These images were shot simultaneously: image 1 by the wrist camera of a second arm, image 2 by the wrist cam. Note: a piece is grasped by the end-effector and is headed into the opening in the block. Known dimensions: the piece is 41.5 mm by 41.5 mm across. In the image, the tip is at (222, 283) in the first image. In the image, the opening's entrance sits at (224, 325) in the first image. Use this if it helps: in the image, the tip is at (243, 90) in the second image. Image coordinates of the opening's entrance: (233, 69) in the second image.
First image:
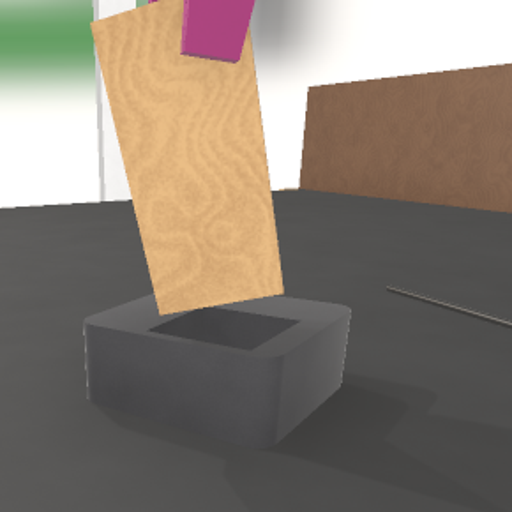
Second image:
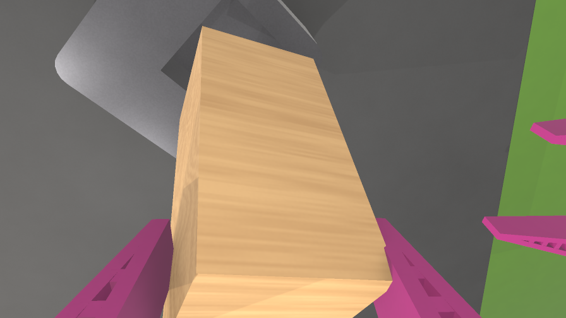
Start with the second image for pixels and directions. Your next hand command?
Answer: Swing the piece's tail end 3.7° left and 13.5° toward the camera, pivoting on its tip. Twist it 25.9° clockwise, as seen from its tail end. Move the piece 0.0042 m left and 0.0025 m toward the camera. Then slide it straight in.

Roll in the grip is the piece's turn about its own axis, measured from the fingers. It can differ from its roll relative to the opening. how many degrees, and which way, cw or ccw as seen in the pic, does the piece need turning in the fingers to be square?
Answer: 20.3° ccw

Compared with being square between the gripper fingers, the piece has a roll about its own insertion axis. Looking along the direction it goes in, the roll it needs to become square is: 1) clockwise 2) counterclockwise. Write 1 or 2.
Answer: 2

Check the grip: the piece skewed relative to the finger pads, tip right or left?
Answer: left

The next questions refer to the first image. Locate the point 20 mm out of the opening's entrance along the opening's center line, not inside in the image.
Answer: (227, 272)

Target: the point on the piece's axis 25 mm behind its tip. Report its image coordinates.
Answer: (210, 213)

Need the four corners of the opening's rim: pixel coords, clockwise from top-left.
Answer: (145, 330), (204, 305), (301, 320), (250, 350)

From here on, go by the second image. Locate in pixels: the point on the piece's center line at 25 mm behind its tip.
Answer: (248, 133)

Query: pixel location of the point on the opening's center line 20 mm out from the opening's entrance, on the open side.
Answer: (232, 86)

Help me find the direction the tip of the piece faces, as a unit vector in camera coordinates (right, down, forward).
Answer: [-0.15, -0.72, 0.68]

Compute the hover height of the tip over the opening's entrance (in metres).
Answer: 0.0172 m

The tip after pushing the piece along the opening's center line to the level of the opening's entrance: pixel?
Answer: (243, 75)

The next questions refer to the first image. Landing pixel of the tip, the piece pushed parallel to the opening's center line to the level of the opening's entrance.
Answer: (220, 329)

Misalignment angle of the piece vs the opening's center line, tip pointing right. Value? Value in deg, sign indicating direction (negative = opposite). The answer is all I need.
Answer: 12.2

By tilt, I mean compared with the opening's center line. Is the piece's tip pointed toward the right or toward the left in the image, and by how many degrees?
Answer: Toward the right, 12.2°
